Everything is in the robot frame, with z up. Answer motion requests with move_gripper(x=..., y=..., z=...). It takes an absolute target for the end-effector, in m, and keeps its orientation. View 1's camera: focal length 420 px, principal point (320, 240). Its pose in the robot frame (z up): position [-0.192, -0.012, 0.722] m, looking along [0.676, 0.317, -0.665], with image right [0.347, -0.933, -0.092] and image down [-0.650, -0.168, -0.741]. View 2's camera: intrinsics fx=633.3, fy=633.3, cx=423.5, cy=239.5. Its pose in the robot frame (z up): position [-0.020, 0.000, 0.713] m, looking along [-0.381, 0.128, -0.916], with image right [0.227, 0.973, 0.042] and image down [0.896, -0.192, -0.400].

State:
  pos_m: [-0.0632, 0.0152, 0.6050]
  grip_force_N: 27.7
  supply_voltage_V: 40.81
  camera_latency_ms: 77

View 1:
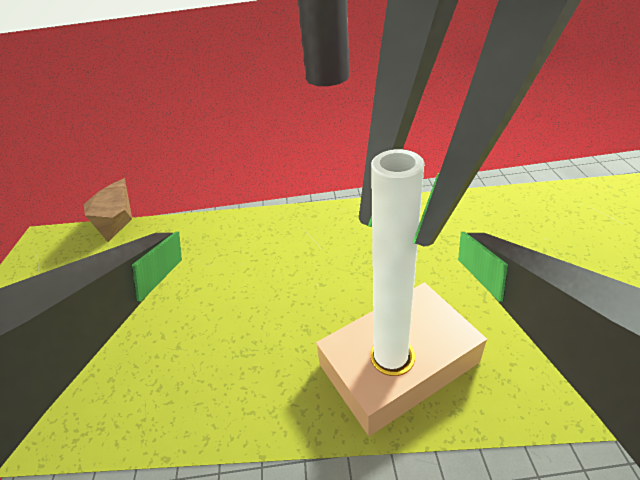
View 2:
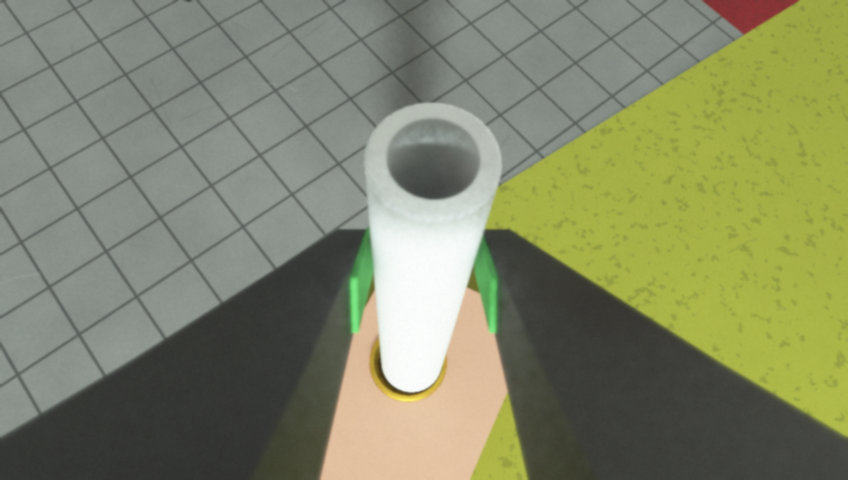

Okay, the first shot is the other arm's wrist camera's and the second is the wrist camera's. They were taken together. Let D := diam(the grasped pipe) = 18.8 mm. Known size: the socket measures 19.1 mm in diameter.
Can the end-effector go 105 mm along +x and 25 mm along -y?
move_gripper(x=0.0418, y=-0.0098, z=0.6050)
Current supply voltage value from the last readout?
40.81 V
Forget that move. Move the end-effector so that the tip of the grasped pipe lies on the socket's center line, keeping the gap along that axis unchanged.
move_gripper(x=-0.0634, y=0.0142, z=0.6050)
